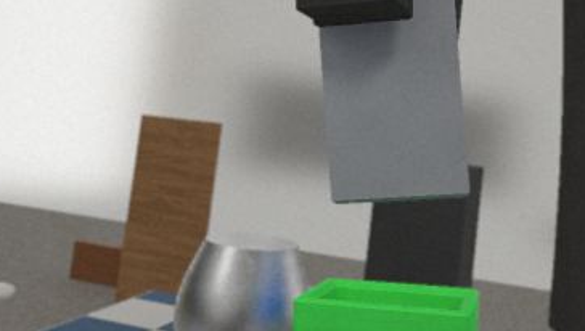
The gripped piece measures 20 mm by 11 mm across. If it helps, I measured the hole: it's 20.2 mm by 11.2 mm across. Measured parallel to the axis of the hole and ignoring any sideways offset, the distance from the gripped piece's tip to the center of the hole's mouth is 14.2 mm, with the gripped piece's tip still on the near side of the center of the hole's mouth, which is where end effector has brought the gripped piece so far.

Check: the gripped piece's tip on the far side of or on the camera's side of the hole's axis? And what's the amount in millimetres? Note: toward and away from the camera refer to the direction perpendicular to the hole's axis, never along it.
2.1 mm to the far side
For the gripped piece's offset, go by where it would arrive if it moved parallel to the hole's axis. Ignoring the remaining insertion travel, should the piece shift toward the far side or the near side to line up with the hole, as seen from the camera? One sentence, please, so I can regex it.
It should shift toward the near side.
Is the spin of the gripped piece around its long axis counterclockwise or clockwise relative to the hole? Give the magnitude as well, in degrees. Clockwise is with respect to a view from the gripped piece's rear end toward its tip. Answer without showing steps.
7 degrees counterclockwise
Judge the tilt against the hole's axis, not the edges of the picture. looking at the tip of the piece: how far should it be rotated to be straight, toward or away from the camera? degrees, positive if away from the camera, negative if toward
-4°
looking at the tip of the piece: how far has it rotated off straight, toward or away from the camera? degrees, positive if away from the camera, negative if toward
+4°
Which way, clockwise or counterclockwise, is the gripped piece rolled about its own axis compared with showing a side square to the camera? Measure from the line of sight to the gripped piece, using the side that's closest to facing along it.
clockwise
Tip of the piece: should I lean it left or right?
Left.
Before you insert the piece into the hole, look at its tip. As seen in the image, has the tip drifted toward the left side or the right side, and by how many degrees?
The right side, 5 degrees
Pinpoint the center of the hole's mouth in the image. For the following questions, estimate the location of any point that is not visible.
[389, 293]
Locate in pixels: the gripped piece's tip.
[403, 195]
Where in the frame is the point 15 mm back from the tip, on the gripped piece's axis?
[395, 98]
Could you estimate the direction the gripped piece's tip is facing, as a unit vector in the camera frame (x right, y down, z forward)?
[0.08, 1.00, -0.02]
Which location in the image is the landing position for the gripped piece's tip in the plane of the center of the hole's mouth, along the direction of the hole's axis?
[401, 290]
